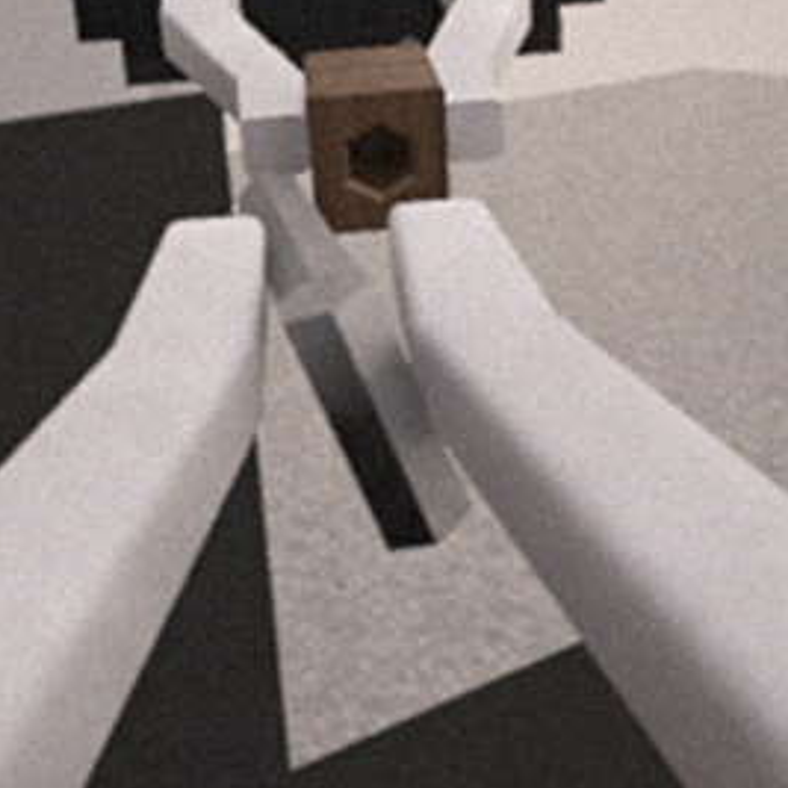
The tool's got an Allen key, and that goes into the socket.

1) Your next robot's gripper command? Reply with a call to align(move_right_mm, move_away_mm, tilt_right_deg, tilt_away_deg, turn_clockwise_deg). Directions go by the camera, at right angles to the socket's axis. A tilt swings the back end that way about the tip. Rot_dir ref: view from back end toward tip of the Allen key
align(14.5, 0.5, -9, 8, 19)
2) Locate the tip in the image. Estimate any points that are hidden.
[270, 203]
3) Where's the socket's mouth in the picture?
[379, 162]
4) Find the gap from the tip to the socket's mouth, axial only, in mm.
12.3 mm
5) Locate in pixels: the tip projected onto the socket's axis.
[387, 195]
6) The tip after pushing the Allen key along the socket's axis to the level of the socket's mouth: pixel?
[272, 168]
